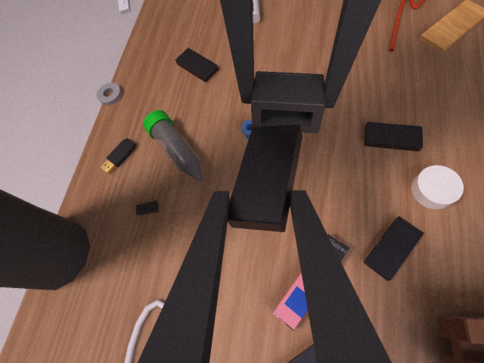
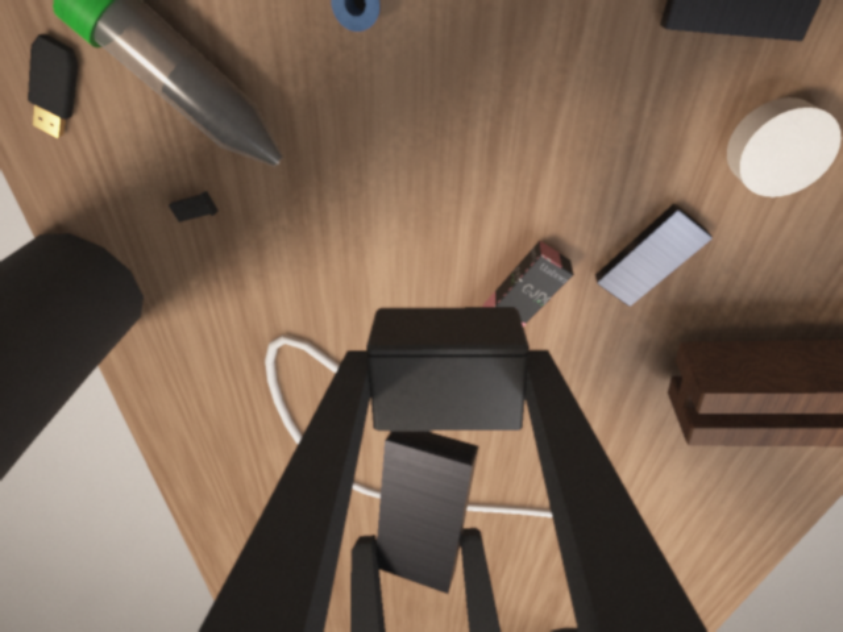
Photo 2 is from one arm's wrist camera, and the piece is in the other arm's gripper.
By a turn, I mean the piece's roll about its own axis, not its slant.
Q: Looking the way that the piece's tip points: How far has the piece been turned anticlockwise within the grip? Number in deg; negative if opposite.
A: +16.3

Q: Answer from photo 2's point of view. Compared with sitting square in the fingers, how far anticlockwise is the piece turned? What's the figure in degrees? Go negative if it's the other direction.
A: -16.3
